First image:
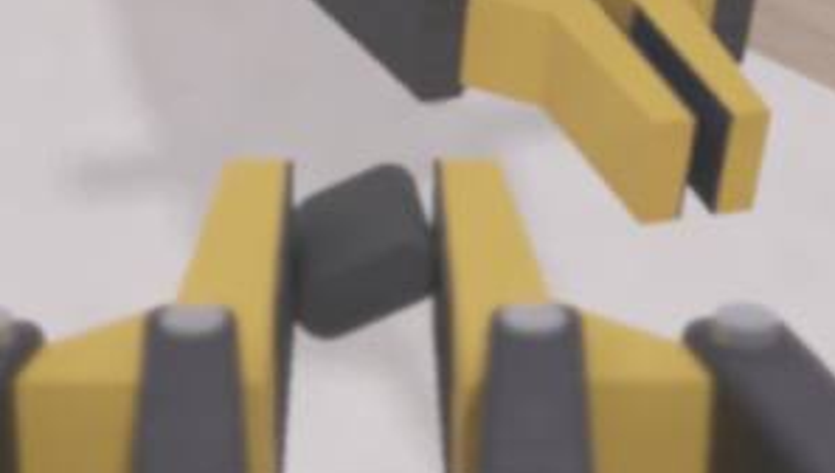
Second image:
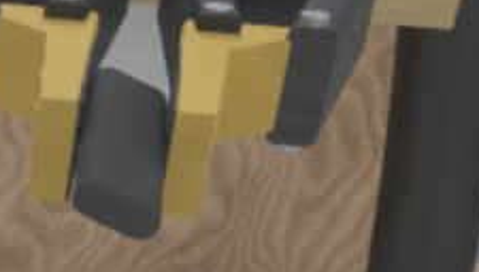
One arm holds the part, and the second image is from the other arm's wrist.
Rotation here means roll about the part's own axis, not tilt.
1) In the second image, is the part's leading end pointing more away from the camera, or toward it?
toward

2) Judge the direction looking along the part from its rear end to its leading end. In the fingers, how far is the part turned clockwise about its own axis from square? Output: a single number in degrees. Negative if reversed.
-24
